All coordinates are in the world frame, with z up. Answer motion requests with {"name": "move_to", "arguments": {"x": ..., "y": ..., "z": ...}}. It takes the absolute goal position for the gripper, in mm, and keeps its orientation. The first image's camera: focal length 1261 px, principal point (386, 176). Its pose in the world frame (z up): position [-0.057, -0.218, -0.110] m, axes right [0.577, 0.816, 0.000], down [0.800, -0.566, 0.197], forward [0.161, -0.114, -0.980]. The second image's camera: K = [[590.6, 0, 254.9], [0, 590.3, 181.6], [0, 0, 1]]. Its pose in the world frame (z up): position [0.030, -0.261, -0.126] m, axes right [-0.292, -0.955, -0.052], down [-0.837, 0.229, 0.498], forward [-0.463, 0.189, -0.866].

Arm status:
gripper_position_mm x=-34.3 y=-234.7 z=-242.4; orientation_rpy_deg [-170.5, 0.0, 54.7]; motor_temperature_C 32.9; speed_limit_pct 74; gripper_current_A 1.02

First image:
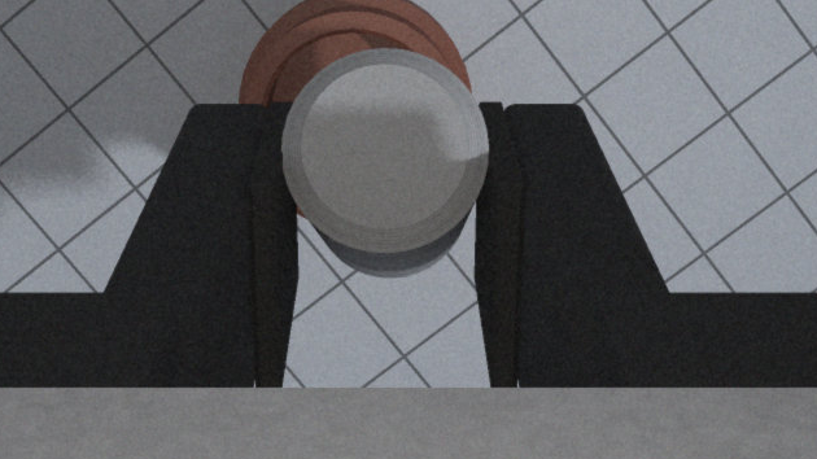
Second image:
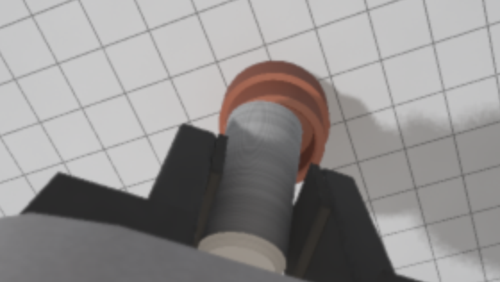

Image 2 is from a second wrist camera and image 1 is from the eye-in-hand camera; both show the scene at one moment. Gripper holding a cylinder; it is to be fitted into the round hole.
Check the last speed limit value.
74%
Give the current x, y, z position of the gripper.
x=-34.3 y=-234.7 z=-242.4
